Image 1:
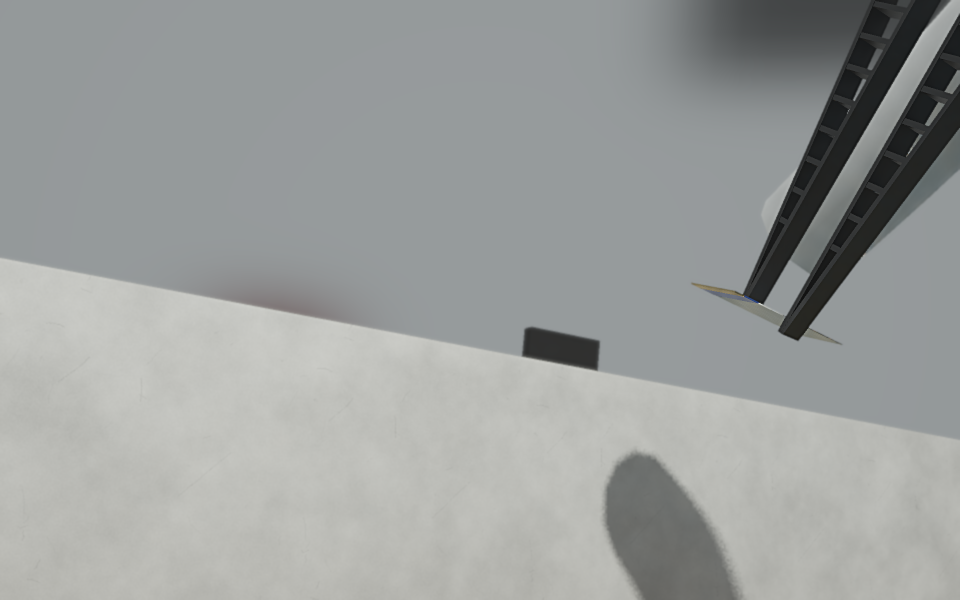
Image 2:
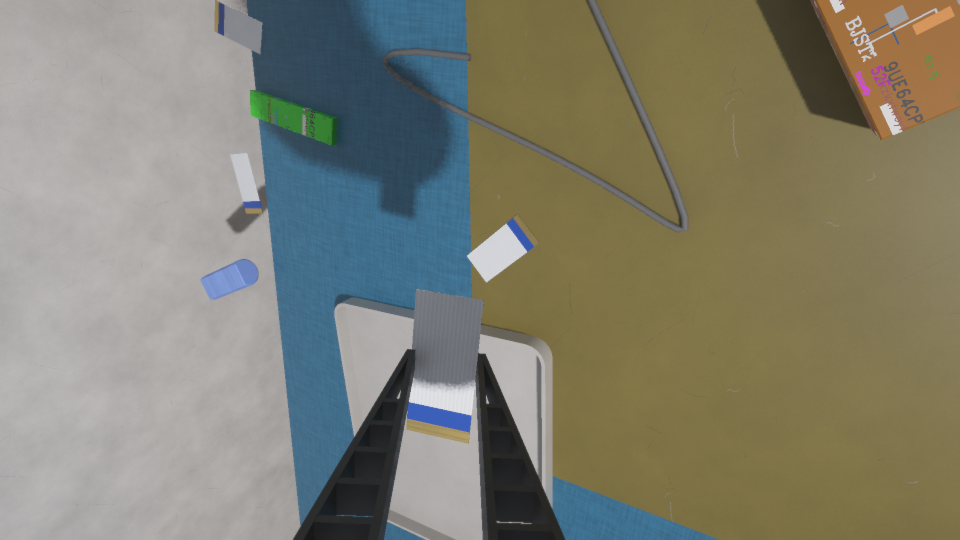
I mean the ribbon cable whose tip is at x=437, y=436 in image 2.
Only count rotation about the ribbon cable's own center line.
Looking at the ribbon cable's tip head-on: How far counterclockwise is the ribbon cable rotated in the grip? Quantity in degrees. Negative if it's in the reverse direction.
15

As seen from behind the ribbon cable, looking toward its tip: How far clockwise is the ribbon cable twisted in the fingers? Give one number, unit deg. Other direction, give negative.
15

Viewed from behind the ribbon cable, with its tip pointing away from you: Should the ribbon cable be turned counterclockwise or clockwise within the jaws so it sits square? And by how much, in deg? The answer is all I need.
Counterclockwise, 15°

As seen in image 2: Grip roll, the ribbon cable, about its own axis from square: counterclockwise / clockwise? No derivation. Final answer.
Clockwise
